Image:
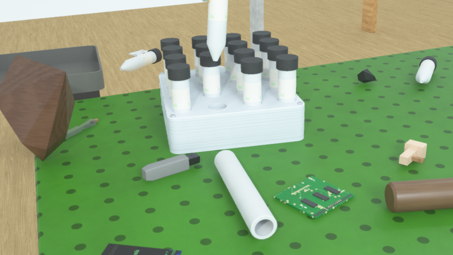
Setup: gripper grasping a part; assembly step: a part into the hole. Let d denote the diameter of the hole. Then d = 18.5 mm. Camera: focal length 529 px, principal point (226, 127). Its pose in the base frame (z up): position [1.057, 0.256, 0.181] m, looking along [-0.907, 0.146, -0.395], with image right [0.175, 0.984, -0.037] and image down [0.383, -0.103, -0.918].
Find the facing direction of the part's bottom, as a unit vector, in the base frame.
[0.05, -0.10, -0.99]
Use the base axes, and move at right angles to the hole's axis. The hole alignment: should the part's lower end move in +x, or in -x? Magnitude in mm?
Unclear from this view: probably between 5 mm -x and 7 mm +x. A closer look or another angle would help.
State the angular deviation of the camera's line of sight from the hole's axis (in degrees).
69
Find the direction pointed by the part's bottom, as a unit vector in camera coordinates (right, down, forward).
[-0.06, 0.94, 0.33]
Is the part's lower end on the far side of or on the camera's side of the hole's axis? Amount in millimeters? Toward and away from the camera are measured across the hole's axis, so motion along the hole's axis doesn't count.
Can't tell exactly from this view: somewhere between 6 mm to the camera's side and 6 mm to the far side. A closer look or another angle would help.
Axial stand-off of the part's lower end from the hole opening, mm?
45 mm
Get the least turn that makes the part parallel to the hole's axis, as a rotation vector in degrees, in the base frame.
[6, 3, 0]
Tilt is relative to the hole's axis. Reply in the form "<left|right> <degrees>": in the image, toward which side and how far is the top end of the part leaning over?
right 5
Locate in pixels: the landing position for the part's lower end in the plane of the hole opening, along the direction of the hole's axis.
(217, 104)
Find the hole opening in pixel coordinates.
(217, 106)
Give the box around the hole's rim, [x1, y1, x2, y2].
[208, 102, 226, 109]
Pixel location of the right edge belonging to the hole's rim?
(226, 105)
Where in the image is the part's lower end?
(215, 60)
